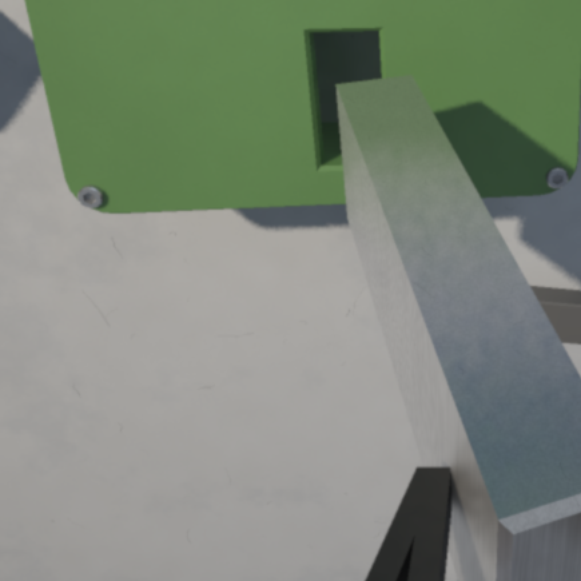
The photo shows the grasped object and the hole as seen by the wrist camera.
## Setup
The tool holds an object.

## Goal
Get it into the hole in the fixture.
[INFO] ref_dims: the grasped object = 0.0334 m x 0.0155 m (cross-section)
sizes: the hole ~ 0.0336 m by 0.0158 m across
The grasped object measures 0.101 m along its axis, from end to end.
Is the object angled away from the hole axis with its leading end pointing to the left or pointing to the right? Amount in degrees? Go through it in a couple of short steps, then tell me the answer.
Leading end at (377, 146)
50 mm back along its center line: (440, 299)
If it were straight, that would be at (361, 273)
The difference has a component of 83.4 px to the right
At about 6.23 px/mm, that's 83.4 / 6.23 = 13.4 mm
Its back end leans asin(13.4 / 50) = 16° that way, so its leading end points to the left
Final answer: 16 deg left
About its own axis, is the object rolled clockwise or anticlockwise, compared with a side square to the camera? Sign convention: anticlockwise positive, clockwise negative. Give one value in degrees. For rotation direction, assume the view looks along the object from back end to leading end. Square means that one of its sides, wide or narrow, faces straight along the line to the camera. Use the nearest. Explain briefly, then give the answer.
Across its leading end, its midline runs from (346, 150) to (407, 141)
Square to the camera, that would run from (348, 157) to (405, 134)
So it's rolled about 16° clockwise
Final answer: -16
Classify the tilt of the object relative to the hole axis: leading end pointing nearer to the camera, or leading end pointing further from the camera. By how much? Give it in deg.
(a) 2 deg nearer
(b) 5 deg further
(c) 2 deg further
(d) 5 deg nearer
d
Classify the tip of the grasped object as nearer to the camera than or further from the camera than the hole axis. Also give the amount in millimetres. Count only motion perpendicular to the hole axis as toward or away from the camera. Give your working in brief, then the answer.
Leading end at (377, 146), hole at (349, 101)
Gap along the axis ≈ 19.3 mm
Pushed straight in, it lands at (381, 113)
Its miss has a component of 6.2 px further from the camera
Scale that way ≈ 3.94 px/mm
Offset = 6.2 / 3.94 = 1.6 mm
Final answer: 1.6 mm further
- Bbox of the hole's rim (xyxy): [308, 31, 386, 167]
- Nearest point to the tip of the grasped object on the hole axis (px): (341, 133)
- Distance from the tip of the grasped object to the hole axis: 8.0 mm
